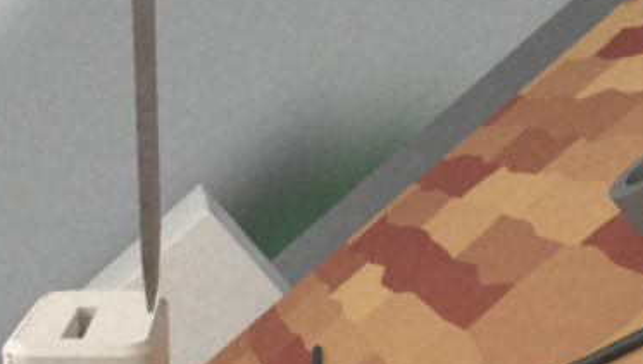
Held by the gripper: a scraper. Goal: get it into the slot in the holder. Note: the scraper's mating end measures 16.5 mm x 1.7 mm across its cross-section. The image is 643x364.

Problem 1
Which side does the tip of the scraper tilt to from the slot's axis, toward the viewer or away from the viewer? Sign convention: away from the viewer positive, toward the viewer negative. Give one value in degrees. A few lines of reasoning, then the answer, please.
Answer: If it were straight, the scraper would be seen about 77° from end-on
It's seen about 71° from end-on
Its rear end leans 77 - 71 = 6° toward the viewer, so its tip points away from the viewer
Answer: 6
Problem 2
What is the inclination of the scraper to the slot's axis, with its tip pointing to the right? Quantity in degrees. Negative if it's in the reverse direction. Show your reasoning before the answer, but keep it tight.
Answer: Tip at (153, 296)
30 mm back along its center line: (146, 74)
If it were straight, that would be at (147, 72)
The difference has a component of 2.0 px to the left
At about 7.72 px/mm, that's 2.0 / 7.72 = 0.3 mm
Its rear end leans asin(0.3 / 30) = 1° that way, so its tip points to the right
Answer: 1
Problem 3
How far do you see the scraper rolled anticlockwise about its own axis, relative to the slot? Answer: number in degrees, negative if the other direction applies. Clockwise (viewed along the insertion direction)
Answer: 1
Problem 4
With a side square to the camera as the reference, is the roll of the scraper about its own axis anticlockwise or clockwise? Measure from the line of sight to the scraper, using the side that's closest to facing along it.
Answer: Clockwise
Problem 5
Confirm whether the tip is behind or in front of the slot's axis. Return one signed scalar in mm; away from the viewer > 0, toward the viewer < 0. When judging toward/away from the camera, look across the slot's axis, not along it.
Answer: 0.4
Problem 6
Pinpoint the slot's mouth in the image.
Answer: (80, 322)
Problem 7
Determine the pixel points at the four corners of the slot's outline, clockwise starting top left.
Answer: (78, 307), (99, 307), (82, 339), (59, 339)
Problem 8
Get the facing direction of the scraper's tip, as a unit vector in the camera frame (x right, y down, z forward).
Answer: [0.00, 0.91, 0.41]
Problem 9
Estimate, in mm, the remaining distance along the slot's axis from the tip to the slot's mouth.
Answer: 3.2 mm
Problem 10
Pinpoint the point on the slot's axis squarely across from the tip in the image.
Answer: (79, 299)
